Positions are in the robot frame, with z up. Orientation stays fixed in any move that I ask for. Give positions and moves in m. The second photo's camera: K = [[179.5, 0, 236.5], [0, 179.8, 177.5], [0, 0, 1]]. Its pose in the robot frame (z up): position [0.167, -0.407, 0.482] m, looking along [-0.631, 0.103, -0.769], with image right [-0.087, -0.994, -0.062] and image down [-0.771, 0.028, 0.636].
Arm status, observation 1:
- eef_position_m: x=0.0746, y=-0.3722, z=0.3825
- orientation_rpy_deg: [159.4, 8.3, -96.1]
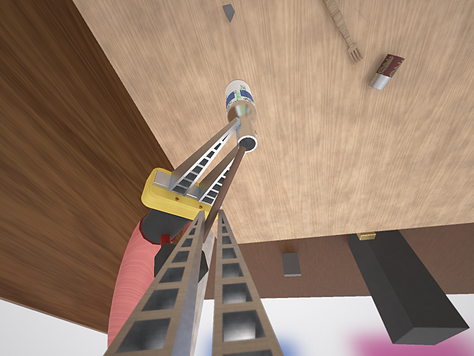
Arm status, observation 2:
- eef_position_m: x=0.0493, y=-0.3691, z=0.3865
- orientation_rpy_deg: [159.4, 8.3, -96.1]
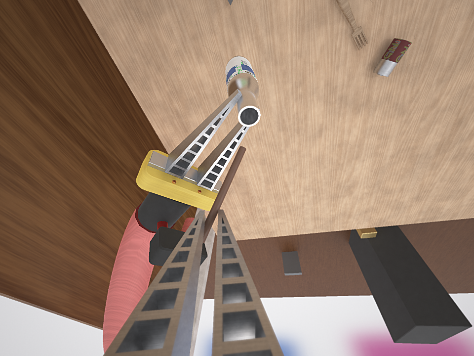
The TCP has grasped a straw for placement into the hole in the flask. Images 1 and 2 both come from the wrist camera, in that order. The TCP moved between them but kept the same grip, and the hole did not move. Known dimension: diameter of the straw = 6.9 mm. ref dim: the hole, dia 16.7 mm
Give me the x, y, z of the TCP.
x=0.0493, y=-0.3691, z=0.3865
